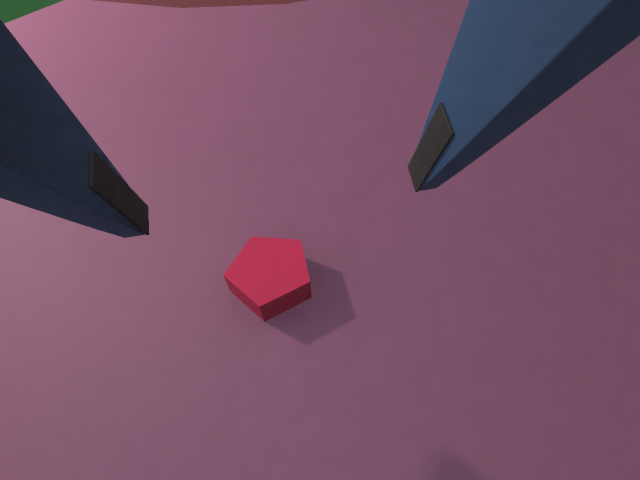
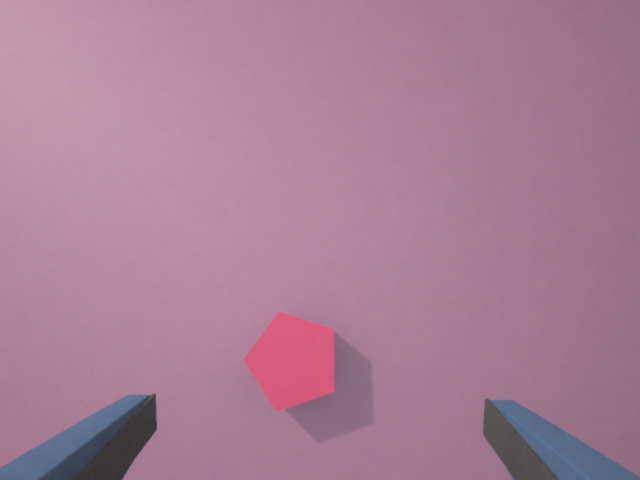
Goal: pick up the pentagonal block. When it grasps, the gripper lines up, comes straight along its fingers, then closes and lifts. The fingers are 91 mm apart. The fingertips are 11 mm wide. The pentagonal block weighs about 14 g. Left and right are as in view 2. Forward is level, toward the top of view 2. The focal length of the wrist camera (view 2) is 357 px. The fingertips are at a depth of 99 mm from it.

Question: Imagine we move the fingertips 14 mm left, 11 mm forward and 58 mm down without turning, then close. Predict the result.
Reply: It's held firmly, and lifts cleanly.
